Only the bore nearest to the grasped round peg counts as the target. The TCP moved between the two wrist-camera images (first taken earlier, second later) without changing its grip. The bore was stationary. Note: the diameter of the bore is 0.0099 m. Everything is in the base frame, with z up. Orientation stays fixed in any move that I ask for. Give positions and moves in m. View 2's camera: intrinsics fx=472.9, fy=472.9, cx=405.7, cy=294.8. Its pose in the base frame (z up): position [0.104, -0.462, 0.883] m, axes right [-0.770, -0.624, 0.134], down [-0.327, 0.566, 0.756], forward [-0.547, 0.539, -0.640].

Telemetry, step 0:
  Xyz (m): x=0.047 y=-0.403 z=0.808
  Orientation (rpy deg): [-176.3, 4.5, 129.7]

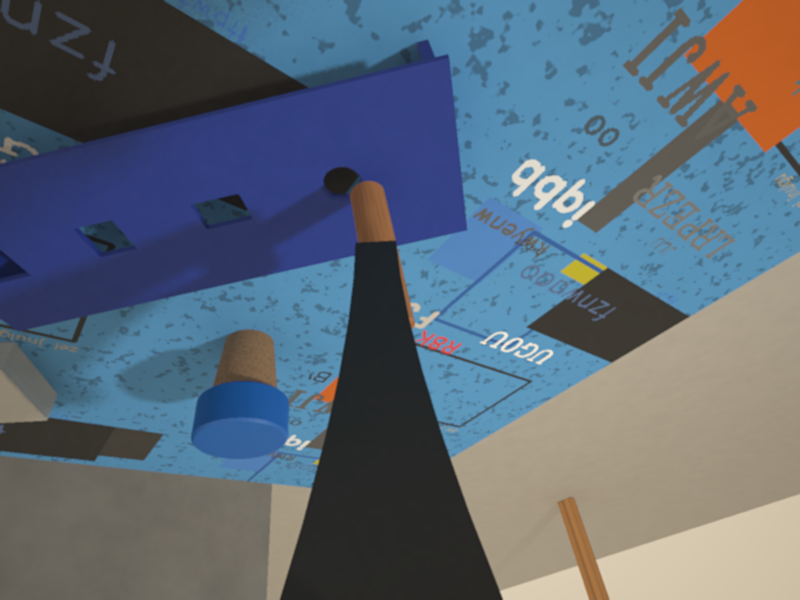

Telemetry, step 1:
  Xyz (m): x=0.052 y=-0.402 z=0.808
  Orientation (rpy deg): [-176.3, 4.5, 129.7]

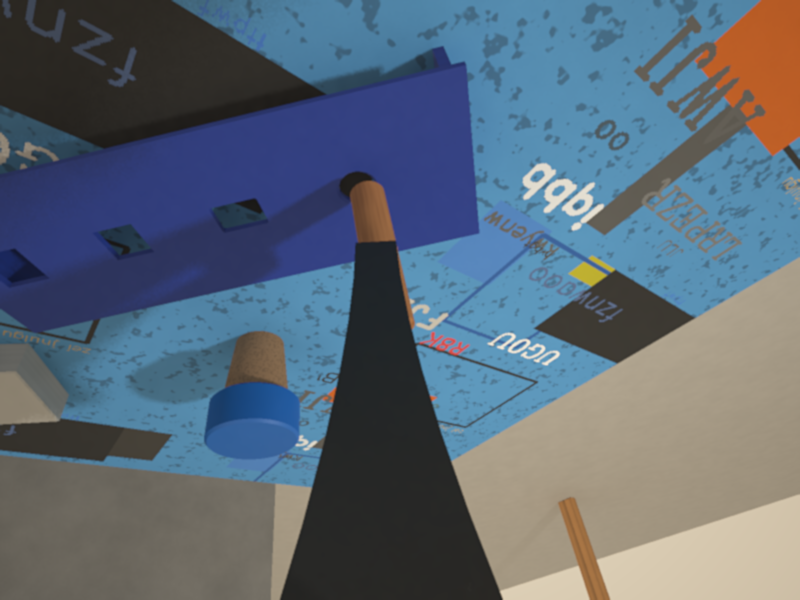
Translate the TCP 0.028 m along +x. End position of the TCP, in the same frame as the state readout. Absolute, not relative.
x=0.080 y=-0.402 z=0.808

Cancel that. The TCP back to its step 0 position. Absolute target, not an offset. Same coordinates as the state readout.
x=0.047 y=-0.403 z=0.808
